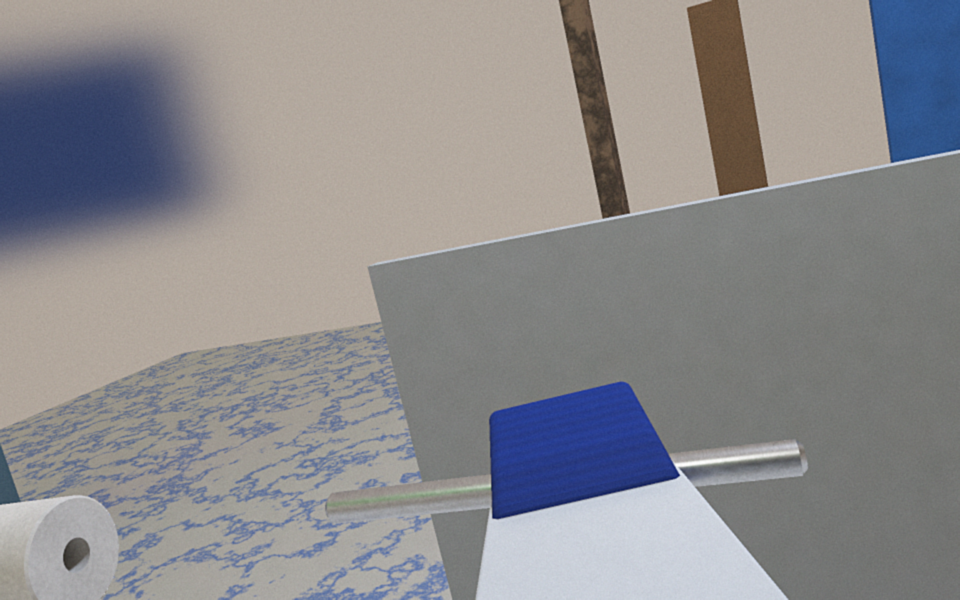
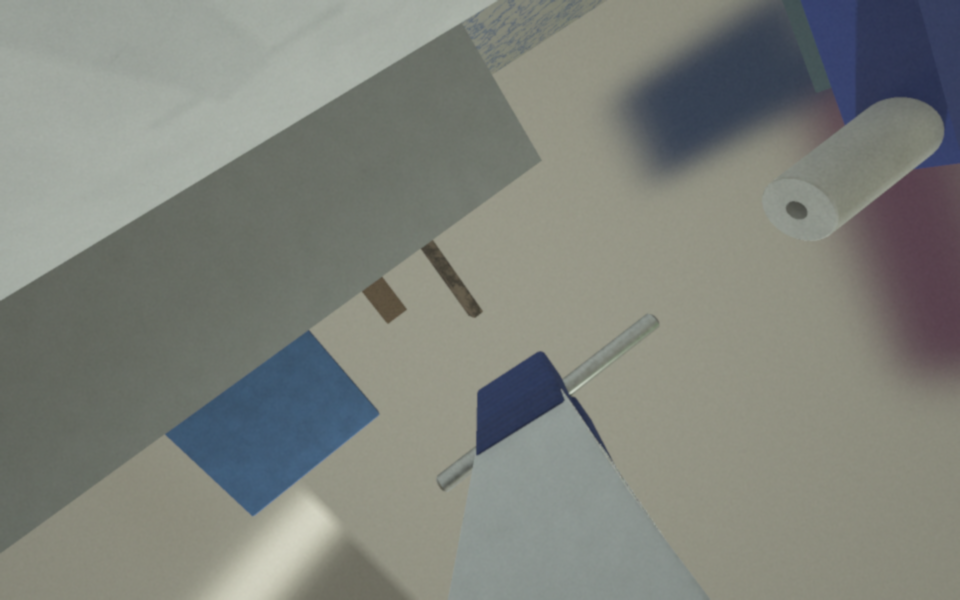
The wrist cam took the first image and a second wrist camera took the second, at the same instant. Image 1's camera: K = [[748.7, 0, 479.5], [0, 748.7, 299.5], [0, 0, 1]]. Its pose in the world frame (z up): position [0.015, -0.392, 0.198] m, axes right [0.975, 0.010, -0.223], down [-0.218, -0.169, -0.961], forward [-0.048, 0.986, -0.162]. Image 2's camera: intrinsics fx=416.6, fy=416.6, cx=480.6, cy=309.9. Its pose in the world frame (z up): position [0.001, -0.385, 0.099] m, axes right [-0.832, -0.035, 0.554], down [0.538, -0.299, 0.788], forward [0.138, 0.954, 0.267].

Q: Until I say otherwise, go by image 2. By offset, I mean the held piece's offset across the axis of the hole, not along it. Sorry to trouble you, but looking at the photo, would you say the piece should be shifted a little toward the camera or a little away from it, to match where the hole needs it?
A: toward
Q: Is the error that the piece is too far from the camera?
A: Yes
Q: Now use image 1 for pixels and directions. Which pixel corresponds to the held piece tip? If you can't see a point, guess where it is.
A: (330, 508)
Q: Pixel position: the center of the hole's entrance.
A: (76, 554)
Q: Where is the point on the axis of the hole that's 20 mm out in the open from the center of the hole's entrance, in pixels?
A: (177, 544)
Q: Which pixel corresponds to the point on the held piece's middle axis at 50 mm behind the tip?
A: (661, 472)
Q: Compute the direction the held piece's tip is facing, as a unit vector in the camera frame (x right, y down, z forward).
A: [-0.95, 0.17, 0.27]
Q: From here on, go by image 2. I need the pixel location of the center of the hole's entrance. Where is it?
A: (796, 210)
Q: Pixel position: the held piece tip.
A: (654, 319)
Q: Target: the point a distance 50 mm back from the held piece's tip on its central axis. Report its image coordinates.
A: (499, 439)
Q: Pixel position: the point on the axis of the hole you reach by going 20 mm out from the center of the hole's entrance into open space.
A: (738, 255)
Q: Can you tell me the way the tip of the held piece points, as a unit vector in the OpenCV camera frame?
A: [0.80, -0.59, 0.09]
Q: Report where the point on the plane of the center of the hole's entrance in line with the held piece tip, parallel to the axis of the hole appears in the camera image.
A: (786, 216)
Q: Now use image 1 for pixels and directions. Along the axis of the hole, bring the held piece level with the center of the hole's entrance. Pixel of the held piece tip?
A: (88, 534)
